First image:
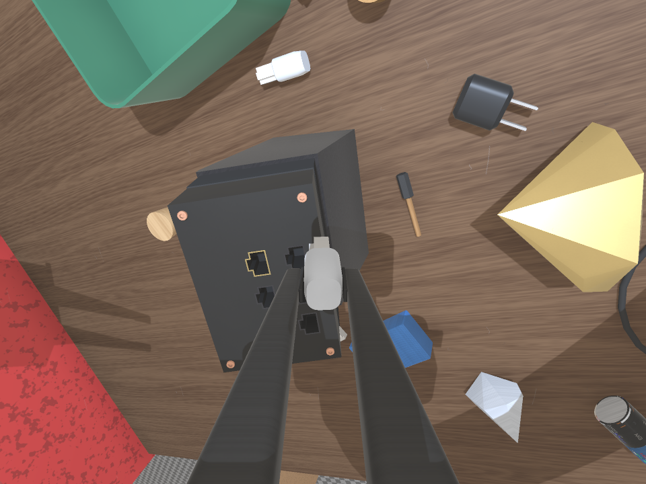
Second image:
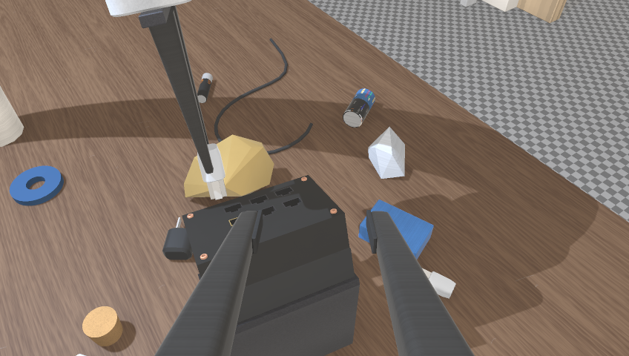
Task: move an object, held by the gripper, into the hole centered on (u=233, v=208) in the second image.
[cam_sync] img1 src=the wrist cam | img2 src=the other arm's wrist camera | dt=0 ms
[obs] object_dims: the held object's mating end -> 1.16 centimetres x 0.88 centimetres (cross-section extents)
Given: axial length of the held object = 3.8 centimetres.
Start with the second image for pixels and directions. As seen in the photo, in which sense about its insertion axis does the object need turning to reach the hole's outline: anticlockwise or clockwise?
anticlockwise

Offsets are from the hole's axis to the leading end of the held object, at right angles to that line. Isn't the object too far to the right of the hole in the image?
No

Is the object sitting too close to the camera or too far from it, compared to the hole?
Too far

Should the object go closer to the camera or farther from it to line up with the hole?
Closer
